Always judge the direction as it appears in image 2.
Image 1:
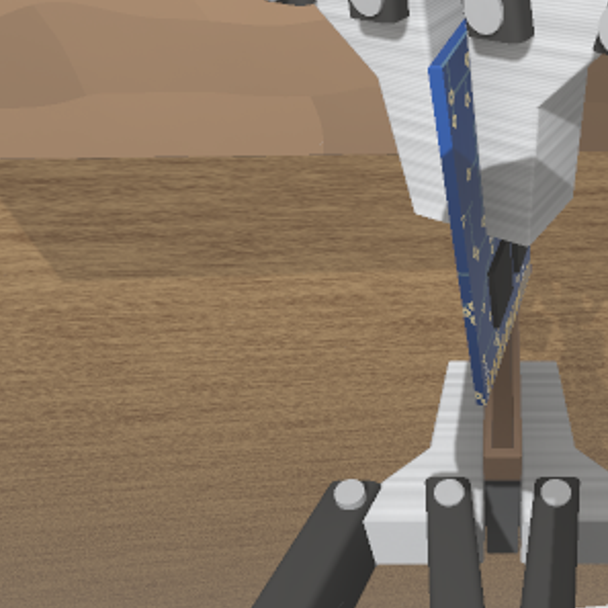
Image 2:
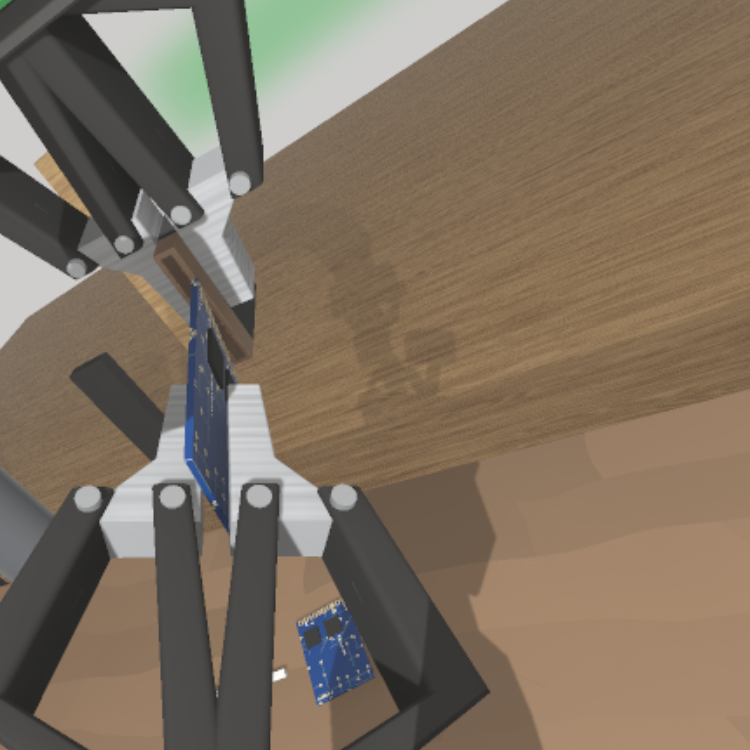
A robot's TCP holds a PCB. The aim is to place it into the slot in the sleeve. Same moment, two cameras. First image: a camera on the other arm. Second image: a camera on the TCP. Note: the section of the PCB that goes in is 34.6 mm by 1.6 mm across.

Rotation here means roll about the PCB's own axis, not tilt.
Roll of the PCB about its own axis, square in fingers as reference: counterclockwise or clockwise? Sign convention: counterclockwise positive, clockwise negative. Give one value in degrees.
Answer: +17.1
